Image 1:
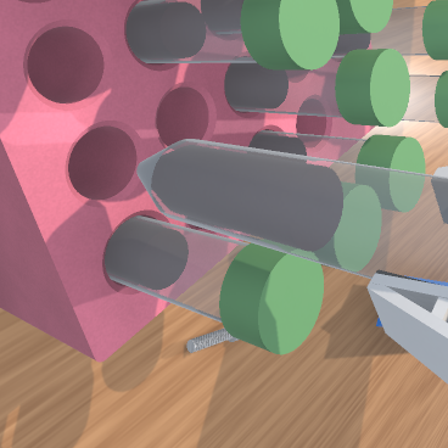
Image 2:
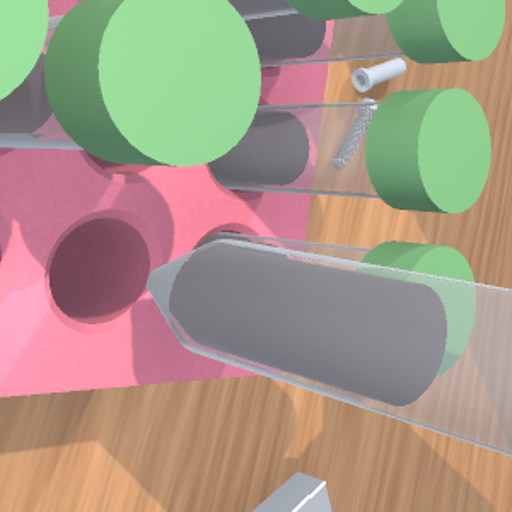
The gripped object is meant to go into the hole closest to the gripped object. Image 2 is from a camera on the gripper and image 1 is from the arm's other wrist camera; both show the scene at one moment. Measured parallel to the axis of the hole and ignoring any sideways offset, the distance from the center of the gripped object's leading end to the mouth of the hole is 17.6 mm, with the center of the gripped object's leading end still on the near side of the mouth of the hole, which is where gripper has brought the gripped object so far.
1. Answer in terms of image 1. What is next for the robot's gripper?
It's lined up and straight, so guide it straight in.
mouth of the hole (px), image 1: [107, 163]
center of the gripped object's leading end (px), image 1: [145, 169]
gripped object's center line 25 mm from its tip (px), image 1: [205, 183]
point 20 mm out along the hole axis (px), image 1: [151, 171]
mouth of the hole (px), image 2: [107, 271]
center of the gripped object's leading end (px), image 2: [158, 281]
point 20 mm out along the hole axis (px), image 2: [167, 282]
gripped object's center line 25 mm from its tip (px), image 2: [247, 303]
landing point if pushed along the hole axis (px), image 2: [106, 271]
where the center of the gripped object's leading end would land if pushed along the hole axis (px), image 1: [107, 162]
